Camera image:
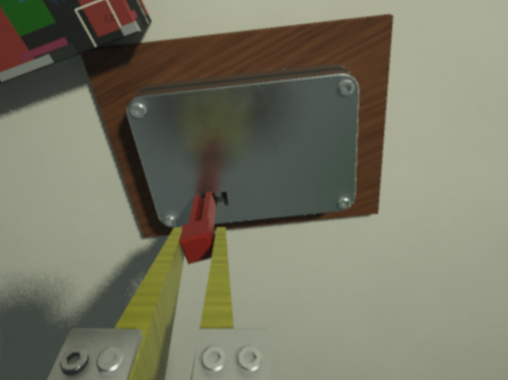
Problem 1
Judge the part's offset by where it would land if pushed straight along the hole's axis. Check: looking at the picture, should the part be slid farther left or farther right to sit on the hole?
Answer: Farther right
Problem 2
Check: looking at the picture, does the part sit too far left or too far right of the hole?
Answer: Too far left
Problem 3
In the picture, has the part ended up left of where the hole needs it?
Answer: Yes
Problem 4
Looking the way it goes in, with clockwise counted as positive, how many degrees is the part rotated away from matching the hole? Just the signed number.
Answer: -8.6
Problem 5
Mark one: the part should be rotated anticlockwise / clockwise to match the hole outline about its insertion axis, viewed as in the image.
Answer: clockwise
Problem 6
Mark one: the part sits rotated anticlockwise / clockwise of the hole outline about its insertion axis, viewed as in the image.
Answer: anticlockwise
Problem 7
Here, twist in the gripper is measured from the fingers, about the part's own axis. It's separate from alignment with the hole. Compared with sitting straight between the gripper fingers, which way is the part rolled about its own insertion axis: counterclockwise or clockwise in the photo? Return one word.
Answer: counterclockwise
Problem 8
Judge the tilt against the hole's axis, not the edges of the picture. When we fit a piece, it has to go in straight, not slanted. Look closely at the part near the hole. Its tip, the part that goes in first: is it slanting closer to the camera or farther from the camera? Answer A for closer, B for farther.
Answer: B
